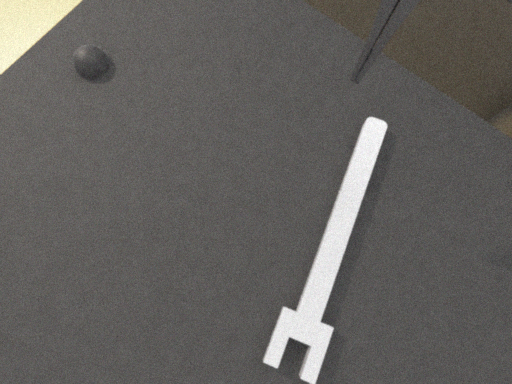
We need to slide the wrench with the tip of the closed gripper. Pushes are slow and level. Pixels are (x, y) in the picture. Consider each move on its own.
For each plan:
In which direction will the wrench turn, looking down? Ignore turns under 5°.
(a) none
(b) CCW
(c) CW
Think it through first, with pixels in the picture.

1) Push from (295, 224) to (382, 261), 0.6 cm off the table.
Center of mass: (331, 247)
Looking along the push, its line passes 0.8 cm left of the center of mass.
Pushing on the left turns it clockwise.
Answer: c

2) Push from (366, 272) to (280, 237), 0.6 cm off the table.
Center of mass: (331, 247)
Looking along the push, its line passes 1.0 cm left of the center of mass.
Pushing on the left turns it clockwise.
Answer: c

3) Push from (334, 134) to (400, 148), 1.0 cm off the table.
Center of mass: (331, 247)
Looking along the push, its line passes 12.4 cm left of the center of mass.
Pushing on the left turns it clockwise.
Answer: c

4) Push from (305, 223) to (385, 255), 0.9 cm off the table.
Center of mass: (331, 247)
Looking along the push, its line passes 1.3 cm left of the center of mass.
Pushing on the left turns it clockwise.
Answer: c

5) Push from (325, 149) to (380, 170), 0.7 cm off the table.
Center of mass: (331, 247)
Looking along the push, its line passes 10.0 cm left of the center of mass.
Pushing on the left turns it clockwise.
Answer: c

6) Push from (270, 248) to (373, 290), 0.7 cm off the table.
Center of mass: (331, 247)
Looking along the push, its line passes 2.5 cm right of the center of mass.
Pushing on the right turns it counterclockwise.
Answer: b

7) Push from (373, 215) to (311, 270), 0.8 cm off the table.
Center of mass: (331, 247)
Looking along the push, its line passes 0.3 cm left of the center of mass.
That leaves almost no lever to turn it.
Answer: a

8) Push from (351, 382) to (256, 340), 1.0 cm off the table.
Center of mass: (331, 247)
Looking along the push, its line passes 11.3 cm left of the center of mass.
Pushing on the left turns it clockwise.
Answer: c
